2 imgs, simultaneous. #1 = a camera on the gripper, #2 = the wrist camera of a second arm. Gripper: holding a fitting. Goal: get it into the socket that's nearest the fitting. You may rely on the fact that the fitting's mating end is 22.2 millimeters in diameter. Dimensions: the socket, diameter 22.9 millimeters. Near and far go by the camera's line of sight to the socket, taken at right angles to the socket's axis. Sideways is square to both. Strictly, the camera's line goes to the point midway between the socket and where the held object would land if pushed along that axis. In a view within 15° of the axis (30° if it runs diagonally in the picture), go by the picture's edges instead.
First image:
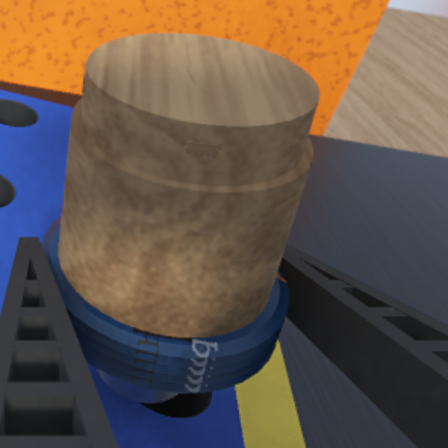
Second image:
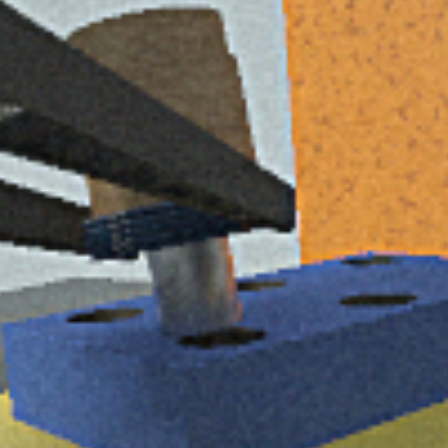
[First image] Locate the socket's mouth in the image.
(162, 375)
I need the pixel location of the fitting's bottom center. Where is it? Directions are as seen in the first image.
(139, 366)
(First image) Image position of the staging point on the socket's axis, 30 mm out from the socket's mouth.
(203, 286)
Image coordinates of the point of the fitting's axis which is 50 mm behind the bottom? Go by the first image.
(172, 201)
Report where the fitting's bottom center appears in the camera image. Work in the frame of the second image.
(203, 329)
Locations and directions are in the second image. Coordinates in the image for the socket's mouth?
(222, 337)
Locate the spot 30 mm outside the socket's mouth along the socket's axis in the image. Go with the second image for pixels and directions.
(212, 223)
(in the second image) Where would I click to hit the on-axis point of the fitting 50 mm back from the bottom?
(166, 143)
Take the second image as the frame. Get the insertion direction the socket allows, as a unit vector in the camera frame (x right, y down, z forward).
[0.07, 0.98, 0.19]
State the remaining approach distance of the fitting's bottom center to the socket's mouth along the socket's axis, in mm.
1.7 mm
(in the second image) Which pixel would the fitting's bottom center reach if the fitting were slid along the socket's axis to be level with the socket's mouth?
(204, 335)
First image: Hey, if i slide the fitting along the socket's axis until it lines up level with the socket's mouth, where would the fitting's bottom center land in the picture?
(137, 371)
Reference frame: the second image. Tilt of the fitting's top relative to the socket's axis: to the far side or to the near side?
Far side
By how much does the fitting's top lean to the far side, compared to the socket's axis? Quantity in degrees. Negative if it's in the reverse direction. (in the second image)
+6
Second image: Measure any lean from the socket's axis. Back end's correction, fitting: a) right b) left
a
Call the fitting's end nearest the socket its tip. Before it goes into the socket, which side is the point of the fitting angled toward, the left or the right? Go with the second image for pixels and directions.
It's angled toward the right.
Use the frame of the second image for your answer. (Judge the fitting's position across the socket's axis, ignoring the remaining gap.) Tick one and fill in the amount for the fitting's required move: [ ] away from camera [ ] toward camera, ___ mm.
Toward camera, 4.5 mm
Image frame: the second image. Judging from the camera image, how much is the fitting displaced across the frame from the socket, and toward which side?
4.6 mm toward the left
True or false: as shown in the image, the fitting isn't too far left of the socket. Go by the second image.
False
